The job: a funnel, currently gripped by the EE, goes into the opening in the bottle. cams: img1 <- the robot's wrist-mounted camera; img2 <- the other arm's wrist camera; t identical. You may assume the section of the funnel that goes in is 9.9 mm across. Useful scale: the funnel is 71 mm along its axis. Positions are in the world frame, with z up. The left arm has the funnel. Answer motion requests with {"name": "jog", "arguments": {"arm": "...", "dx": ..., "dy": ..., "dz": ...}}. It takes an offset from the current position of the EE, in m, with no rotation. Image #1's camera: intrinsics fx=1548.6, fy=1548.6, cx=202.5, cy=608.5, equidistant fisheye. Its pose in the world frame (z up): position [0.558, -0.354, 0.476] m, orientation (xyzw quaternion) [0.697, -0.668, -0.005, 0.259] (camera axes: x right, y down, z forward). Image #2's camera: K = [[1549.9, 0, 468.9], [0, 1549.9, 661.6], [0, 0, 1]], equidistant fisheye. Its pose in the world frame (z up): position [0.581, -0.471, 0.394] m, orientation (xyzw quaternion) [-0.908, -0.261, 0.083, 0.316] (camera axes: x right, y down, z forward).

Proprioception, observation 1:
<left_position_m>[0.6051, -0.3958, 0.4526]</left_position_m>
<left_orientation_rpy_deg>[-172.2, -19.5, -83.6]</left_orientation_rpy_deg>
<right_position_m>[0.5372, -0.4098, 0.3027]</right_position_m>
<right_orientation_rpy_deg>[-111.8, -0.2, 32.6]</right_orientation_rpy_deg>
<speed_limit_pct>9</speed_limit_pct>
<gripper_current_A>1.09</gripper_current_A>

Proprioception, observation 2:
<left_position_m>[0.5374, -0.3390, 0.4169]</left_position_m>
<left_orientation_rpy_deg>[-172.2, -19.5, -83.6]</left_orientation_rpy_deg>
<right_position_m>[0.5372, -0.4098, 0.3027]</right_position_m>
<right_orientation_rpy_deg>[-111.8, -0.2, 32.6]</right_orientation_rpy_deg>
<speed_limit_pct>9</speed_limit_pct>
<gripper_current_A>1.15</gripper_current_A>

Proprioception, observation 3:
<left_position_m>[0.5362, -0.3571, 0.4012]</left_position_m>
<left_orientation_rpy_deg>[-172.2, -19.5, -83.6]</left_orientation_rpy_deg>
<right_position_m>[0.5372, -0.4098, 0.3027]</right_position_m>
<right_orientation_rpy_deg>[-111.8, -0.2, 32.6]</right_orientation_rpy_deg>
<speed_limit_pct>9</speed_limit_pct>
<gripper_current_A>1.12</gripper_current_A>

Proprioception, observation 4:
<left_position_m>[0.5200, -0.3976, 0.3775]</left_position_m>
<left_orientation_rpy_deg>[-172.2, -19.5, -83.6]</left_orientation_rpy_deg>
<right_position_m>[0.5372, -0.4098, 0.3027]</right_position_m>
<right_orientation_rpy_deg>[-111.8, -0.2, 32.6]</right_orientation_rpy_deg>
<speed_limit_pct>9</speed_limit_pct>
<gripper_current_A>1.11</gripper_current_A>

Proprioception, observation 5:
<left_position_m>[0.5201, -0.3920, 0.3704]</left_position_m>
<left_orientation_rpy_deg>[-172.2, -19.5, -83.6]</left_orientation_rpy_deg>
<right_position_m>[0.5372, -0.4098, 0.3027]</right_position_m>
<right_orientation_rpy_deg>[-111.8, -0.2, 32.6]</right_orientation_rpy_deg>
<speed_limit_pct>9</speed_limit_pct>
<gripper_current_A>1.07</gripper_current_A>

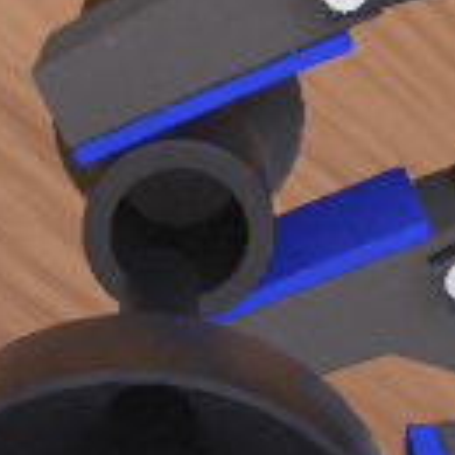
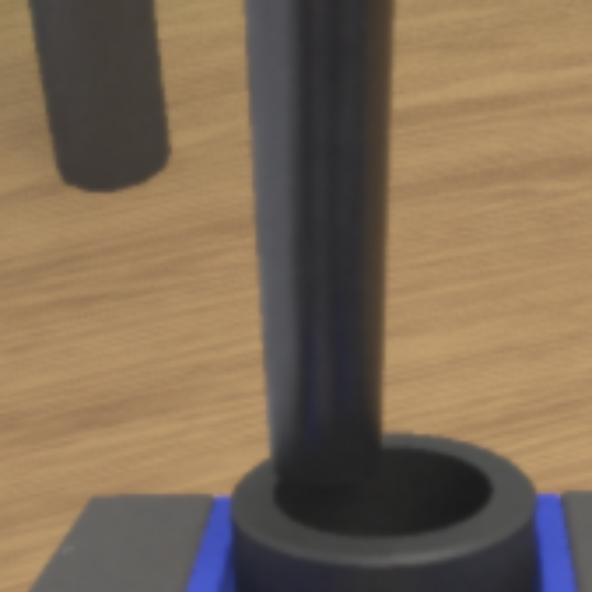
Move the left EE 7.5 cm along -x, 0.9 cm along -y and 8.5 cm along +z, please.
{"name": "jog", "arguments": {"arm": "left", "dx": -0.0750, "dy": -0.0090, "dz": 0.0850}}

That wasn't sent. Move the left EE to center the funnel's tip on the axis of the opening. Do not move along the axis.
{"name": "jog", "arguments": {"arm": "left", "dx": 0.0055, "dy": -0.0009, "dz": 0.0014}}
